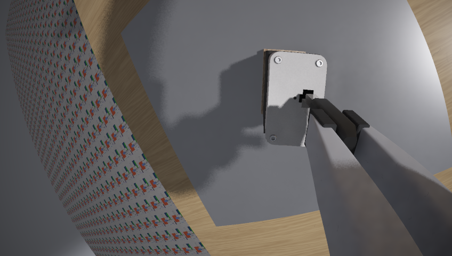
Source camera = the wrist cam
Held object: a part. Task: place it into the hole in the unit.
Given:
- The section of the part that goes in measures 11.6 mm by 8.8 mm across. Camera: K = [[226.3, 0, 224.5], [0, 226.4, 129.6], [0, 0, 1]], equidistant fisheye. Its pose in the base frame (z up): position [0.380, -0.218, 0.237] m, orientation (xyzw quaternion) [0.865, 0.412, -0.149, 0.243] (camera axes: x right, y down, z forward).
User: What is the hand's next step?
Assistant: Swing the part's back end 8.6° to the left and 7.7° toward the top of the picture, pivoting on its leading end. Shift the part 0.9 mm toward the top of the picture. Then guide it straight in.

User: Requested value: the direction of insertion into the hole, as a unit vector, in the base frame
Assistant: [-0.22, -0.23, -0.95]

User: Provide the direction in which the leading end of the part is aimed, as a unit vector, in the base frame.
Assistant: [-0.41, -0.23, -0.88]

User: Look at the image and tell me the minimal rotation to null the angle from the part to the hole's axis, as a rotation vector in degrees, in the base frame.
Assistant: [1, -11, 2]
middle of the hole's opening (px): (307, 98)
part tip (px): (309, 102)
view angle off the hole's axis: 16.5°
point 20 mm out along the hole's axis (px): (314, 106)
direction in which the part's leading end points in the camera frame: [0.00, -0.46, 0.89]
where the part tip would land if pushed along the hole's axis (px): (307, 100)
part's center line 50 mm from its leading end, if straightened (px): (332, 128)
